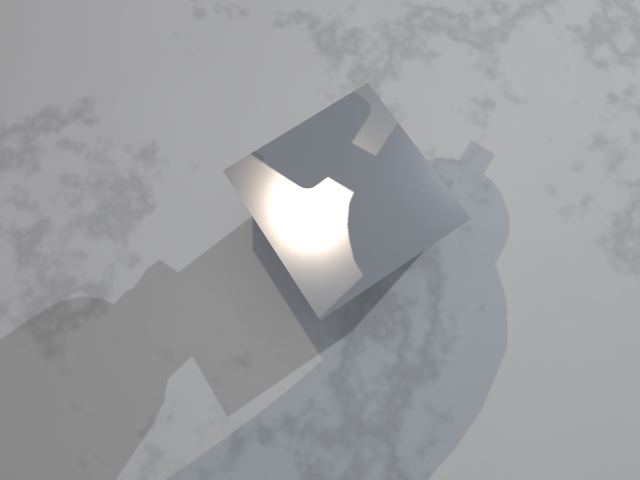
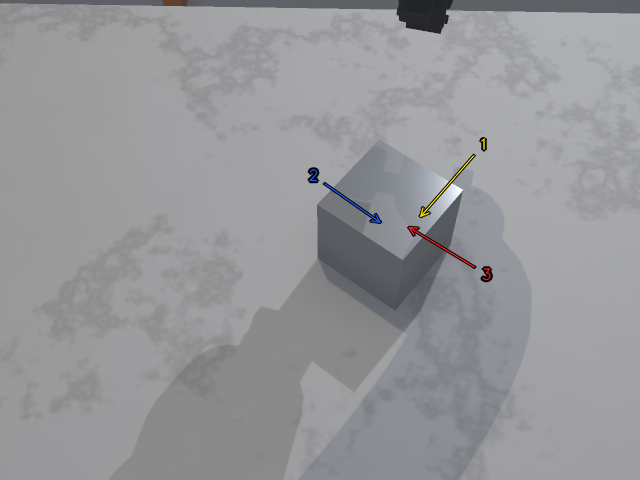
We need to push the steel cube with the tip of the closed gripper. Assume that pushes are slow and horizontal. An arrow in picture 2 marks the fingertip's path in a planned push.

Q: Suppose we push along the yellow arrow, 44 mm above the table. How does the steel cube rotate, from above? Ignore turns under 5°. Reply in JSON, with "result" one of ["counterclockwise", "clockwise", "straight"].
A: {"result": "clockwise"}
